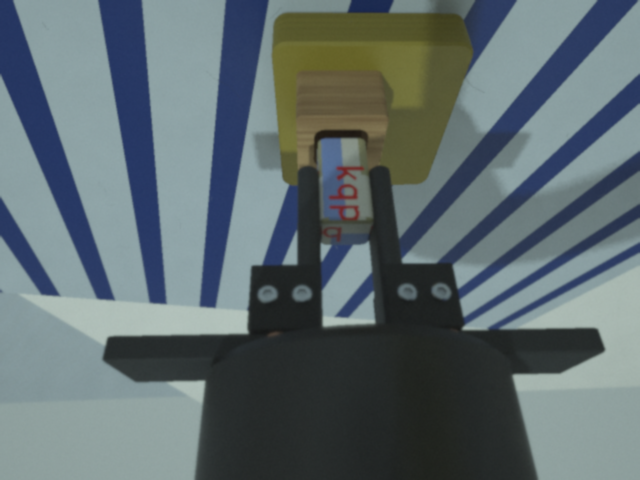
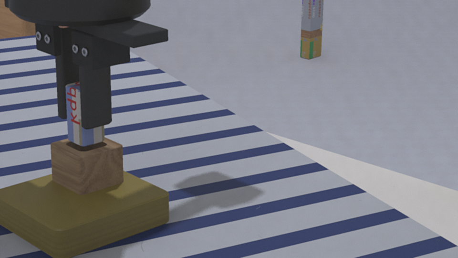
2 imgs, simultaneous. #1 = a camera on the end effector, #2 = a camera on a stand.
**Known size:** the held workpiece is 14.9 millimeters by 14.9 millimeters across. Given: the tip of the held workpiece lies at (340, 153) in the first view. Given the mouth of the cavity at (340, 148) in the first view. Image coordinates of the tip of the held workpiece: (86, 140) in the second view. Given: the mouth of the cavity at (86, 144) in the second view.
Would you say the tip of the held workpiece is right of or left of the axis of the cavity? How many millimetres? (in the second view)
0.0 mm
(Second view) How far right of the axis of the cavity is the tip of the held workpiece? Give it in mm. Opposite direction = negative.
0.0
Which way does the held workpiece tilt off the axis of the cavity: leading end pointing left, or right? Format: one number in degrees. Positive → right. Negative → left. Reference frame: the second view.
0.0
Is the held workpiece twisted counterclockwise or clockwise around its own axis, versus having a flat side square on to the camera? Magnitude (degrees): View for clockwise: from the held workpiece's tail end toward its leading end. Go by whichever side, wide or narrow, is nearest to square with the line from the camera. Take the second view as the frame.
counterclockwise, 34.0 degrees
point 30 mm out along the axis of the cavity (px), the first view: (345, 226)
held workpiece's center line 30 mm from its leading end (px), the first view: (345, 232)
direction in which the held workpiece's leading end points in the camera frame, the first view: [-0.02, -0.86, 0.51]
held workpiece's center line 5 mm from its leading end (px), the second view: (85, 131)
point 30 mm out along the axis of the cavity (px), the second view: (84, 89)
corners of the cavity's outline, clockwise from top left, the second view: (63, 143), (90, 136), (109, 144), (82, 152)
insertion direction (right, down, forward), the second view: [-0.01, 0.94, 0.33]
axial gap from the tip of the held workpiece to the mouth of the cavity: 2.0 mm
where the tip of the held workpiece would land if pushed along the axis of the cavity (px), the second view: (86, 144)
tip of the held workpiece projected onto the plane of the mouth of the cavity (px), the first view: (340, 148)
